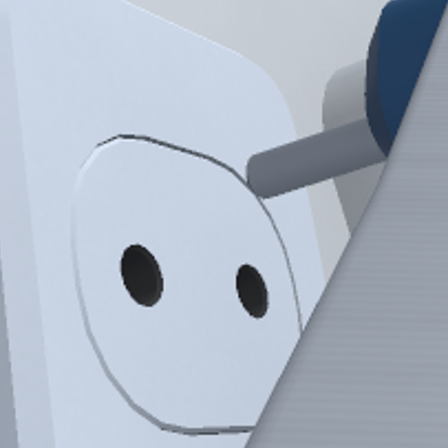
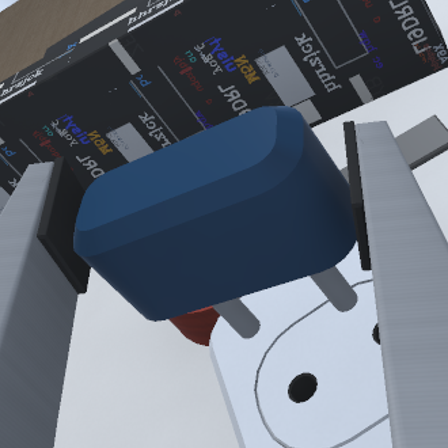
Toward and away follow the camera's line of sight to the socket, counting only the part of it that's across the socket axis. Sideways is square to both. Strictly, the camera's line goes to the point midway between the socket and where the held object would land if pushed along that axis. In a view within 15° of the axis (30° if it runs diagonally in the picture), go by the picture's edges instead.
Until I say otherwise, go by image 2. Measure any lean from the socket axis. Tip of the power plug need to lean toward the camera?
Yes
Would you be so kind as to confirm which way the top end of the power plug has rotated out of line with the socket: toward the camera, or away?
Toward
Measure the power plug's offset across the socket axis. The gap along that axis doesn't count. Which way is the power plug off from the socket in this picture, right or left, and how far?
Left, 1.8 mm
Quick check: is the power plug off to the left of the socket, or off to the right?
It's off to the left.
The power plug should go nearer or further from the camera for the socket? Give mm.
Nearer, 1.2 mm.
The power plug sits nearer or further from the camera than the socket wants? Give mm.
Further, 1.2 mm.
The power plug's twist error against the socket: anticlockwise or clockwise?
The twist error is clockwise.
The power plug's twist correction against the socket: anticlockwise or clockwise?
The twist correction is anticlockwise.
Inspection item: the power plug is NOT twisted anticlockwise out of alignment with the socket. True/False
True
